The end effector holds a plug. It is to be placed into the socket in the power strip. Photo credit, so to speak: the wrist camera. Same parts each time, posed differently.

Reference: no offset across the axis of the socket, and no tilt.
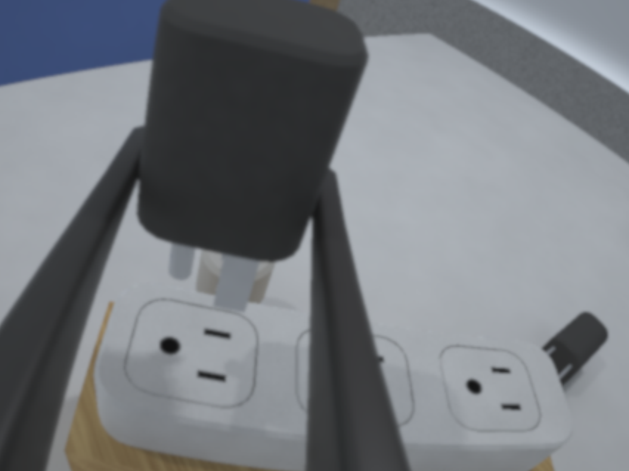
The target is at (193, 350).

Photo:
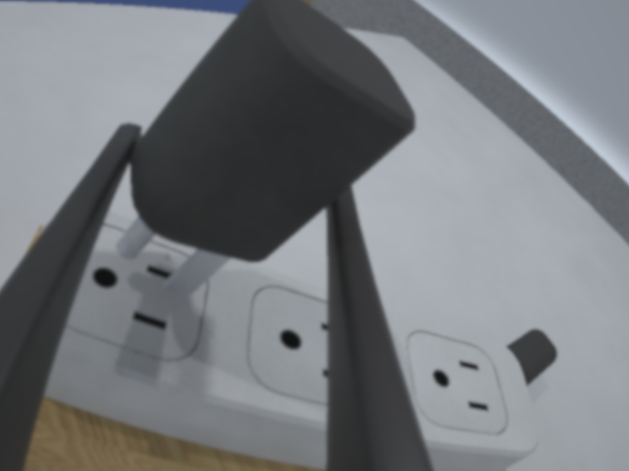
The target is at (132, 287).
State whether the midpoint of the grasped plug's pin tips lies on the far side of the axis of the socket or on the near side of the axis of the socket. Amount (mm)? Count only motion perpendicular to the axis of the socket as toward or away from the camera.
far side, 5 mm
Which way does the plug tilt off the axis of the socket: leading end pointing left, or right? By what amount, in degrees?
left, 14 deg
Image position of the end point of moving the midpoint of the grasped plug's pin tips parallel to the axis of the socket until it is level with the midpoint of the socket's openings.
(145, 273)
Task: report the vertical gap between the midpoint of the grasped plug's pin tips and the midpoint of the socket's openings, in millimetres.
5 mm

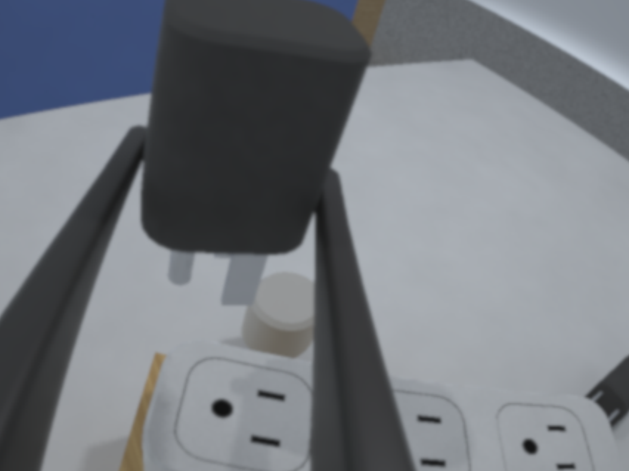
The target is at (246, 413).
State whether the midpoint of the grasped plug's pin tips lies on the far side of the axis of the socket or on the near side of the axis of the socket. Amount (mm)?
far side, 12 mm
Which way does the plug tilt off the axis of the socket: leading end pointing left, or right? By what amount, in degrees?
left, 2 deg
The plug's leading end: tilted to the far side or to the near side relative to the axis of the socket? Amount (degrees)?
far side, 1 deg
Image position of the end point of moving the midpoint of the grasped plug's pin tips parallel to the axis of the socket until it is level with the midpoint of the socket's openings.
(195, 360)
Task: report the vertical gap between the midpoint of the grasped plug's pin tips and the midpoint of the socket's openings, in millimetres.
30 mm

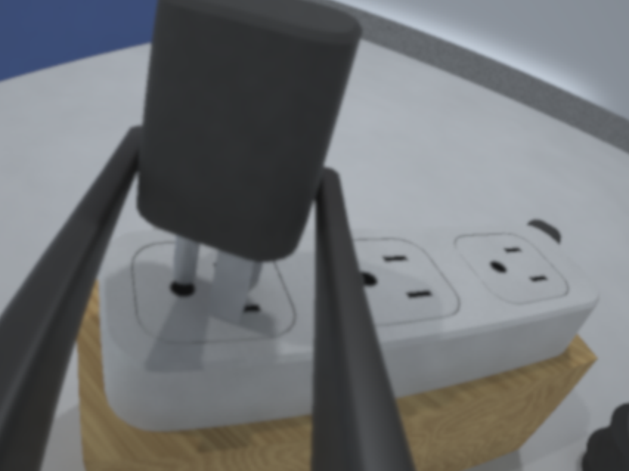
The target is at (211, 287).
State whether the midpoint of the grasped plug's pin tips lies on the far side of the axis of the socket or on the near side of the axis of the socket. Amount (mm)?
0 mm
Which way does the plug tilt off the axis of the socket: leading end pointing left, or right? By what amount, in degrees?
0 deg
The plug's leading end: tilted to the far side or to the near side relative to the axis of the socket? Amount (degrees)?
0 deg
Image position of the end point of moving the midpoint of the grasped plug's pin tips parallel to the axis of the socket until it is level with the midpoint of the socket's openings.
(210, 287)
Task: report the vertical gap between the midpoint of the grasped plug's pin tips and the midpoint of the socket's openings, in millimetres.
0 mm

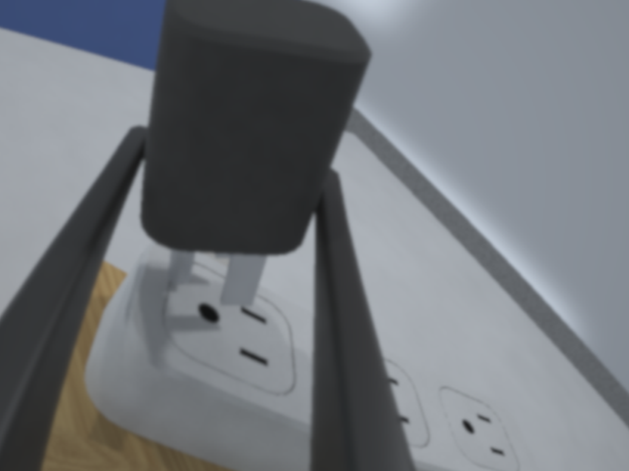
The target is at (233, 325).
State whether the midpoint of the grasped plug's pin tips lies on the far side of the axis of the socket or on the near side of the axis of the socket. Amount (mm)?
far side, 1 mm
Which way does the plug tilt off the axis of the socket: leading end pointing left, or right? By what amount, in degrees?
right, 17 deg
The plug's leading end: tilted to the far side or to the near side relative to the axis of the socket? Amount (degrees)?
far side, 19 deg
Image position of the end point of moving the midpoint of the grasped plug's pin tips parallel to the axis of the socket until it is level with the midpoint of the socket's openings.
(197, 291)
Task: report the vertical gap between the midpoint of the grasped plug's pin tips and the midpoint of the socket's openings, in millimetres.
4 mm

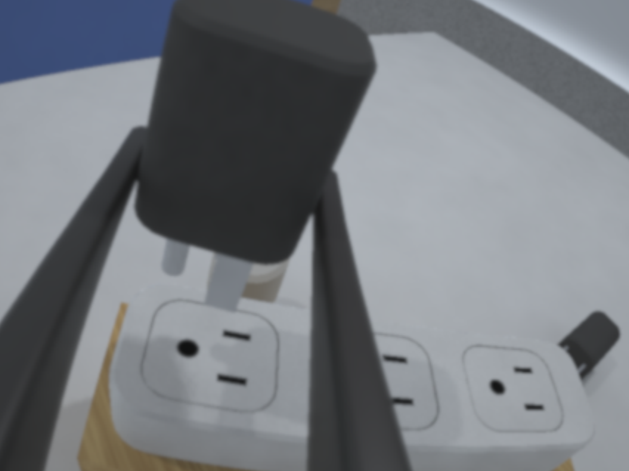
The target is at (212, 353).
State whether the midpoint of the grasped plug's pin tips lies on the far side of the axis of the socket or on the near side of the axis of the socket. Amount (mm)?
far side, 3 mm
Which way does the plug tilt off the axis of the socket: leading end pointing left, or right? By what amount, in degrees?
left, 3 deg
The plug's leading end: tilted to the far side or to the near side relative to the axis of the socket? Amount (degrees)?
0 deg
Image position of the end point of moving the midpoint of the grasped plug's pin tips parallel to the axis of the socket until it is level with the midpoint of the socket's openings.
(189, 338)
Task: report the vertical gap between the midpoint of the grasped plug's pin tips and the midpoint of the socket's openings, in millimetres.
23 mm

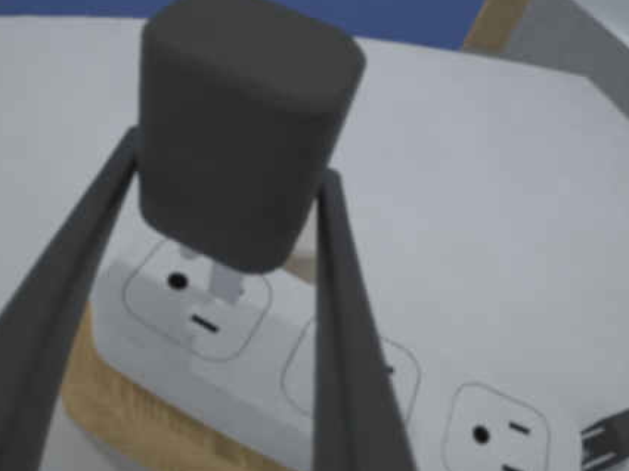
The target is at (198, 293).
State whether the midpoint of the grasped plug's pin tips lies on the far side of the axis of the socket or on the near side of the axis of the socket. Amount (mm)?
near side, 1 mm
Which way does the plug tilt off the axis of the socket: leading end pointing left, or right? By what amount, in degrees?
right, 4 deg
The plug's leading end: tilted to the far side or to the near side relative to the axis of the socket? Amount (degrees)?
far side, 5 deg
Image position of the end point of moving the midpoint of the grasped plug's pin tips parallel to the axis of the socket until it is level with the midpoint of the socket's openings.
(204, 299)
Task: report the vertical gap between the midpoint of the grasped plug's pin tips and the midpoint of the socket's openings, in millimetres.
14 mm
